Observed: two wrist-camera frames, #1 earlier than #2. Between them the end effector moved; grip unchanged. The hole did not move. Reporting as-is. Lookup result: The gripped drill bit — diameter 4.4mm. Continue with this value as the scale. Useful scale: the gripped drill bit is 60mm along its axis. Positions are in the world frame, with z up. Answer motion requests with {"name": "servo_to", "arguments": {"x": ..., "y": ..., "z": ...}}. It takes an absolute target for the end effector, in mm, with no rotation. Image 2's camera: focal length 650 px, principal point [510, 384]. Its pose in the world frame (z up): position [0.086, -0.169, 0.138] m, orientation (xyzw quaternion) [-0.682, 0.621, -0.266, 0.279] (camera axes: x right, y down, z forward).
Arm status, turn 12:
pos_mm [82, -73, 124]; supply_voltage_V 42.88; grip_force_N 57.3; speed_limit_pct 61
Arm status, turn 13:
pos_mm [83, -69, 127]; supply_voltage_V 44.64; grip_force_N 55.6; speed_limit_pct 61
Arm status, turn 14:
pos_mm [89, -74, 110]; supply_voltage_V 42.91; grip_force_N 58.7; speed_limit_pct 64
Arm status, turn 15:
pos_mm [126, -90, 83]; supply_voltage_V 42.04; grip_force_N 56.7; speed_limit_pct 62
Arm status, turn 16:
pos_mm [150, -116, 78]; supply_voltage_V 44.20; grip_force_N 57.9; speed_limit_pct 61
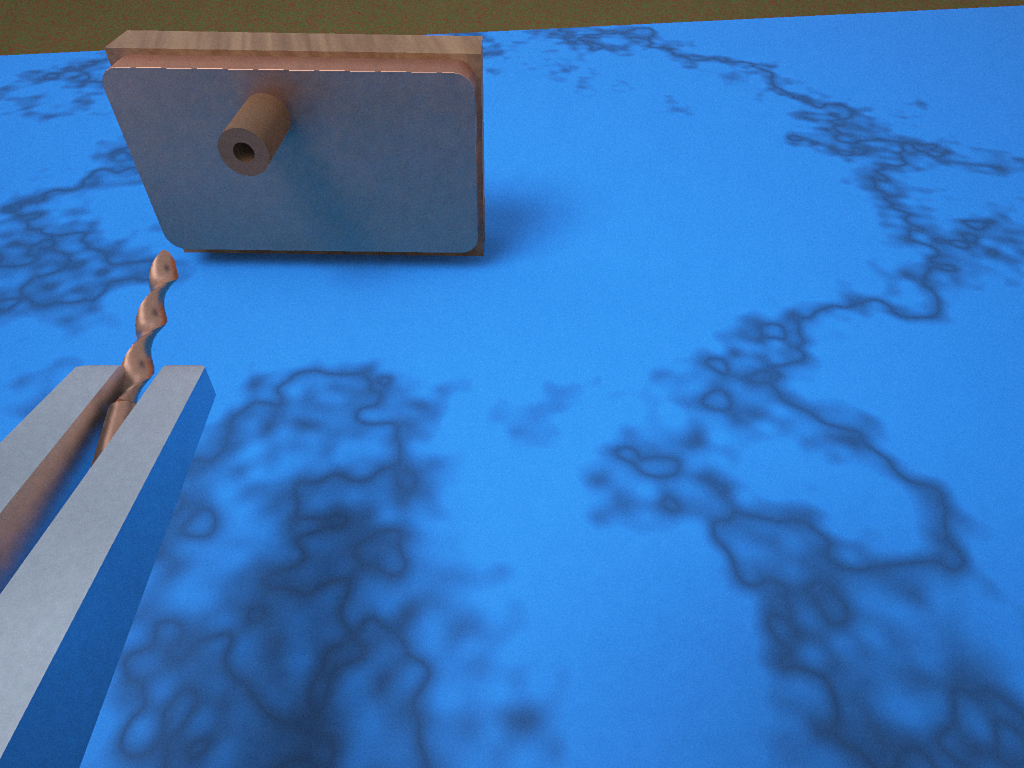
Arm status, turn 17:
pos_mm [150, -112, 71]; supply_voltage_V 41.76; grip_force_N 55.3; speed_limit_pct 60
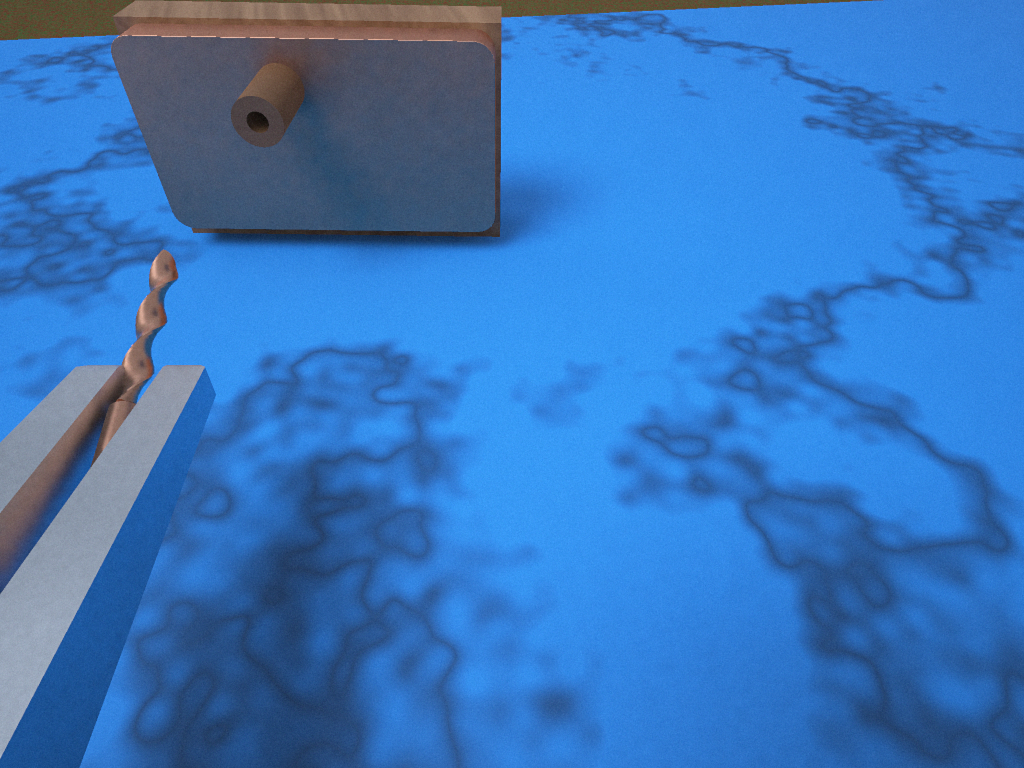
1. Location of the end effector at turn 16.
[150, -116, 78]
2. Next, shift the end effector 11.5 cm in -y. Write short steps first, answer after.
Now at [150, -112, 71]
Move by [0, -115, 0]
x: 150 + 0 = 150
y: -112 - 115 = -227
z: 71 + 0 = 71
=> {"name": "servo_to", "arguments": {"x": 150, "y": -227, "z": 71}}
